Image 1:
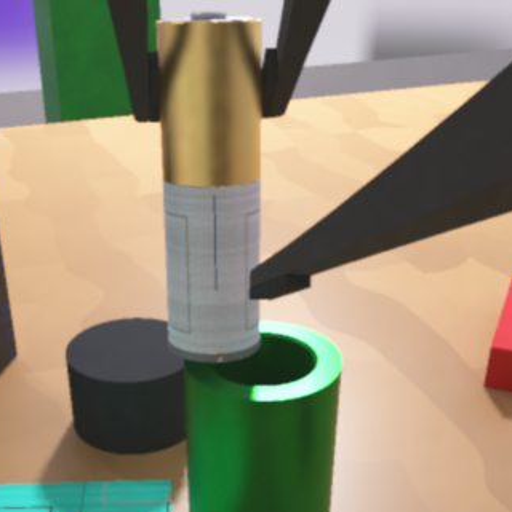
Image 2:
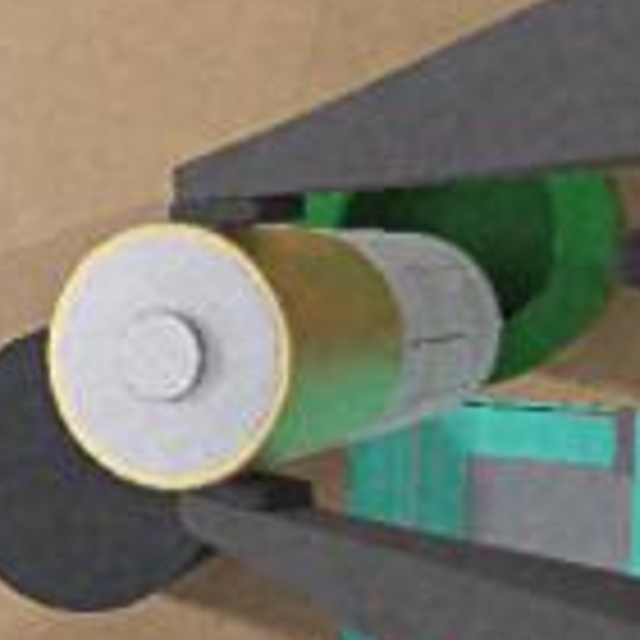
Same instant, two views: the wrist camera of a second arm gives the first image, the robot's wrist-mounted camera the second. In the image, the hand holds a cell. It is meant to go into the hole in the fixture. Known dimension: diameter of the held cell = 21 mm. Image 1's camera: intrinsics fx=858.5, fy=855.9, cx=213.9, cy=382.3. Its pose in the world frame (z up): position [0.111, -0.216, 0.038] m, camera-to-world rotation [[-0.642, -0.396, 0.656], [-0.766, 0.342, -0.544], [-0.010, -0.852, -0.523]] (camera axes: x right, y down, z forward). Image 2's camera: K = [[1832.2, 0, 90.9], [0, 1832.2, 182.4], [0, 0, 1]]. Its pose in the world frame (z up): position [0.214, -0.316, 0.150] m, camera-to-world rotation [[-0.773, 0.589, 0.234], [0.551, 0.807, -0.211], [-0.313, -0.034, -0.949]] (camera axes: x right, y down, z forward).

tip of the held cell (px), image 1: (214, 346)
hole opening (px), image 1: (262, 357)
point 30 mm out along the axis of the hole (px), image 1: (265, 234)
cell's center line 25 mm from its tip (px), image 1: (212, 240)
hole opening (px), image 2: (447, 231)
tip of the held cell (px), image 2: (410, 326)
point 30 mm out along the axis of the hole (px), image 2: (408, 228)
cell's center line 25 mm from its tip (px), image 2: (342, 334)
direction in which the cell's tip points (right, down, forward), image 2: [0.43, 0.04, 0.90]
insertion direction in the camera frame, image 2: [0.31, 0.03, 0.95]
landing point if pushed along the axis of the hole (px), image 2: (412, 325)
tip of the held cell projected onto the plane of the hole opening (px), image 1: (214, 351)

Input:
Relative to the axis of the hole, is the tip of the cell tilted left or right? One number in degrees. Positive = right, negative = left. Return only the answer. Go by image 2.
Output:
7

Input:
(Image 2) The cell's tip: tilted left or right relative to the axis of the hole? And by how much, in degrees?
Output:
7° right

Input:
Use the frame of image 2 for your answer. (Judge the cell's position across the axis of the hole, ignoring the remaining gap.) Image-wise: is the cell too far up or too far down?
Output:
Too far down

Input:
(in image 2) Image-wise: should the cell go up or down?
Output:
Up

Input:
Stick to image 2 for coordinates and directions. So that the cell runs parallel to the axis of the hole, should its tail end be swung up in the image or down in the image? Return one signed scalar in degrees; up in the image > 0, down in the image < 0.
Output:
0

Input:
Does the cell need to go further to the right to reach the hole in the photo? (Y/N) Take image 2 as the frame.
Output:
Y
